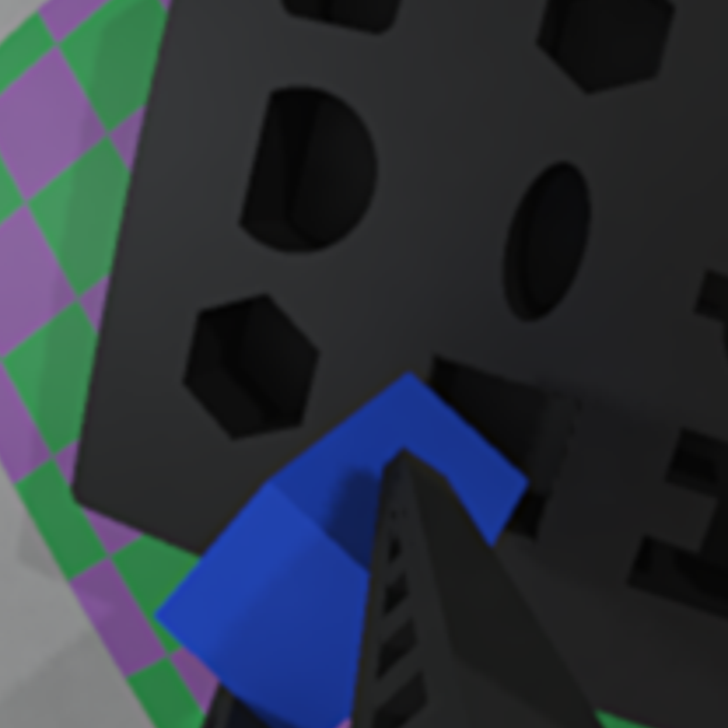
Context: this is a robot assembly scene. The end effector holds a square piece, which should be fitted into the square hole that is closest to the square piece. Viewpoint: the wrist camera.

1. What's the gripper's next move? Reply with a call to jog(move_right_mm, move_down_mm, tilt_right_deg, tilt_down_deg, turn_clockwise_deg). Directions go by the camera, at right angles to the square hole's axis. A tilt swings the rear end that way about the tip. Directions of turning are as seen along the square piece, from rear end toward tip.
jog(6.5, 0.1, 1, -3, -25)
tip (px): (418, 480)
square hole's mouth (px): (484, 450)
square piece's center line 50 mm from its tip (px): (306, 606)
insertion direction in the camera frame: [0.33, -0.17, 0.93]
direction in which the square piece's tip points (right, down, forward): [0.34, -0.21, 0.92]
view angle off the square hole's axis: 18°
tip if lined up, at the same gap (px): (456, 484)
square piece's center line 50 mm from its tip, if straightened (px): (310, 589)
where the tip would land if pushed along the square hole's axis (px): (450, 447)
